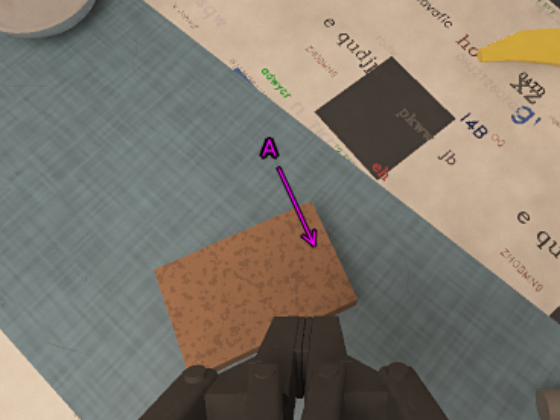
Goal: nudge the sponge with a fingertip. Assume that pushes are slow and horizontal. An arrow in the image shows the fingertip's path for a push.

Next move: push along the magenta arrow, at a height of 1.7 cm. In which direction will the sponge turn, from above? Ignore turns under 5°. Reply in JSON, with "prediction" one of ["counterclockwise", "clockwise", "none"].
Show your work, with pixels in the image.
The push goes from (278, 168) to (313, 244).
In the image, it goes mostly down.
The center of mass is at (258, 288).
The push's line passes right of the center of mass.
Pushing down, right of the center of mass, turns it clockwise.
Answer: {"prediction": "clockwise"}
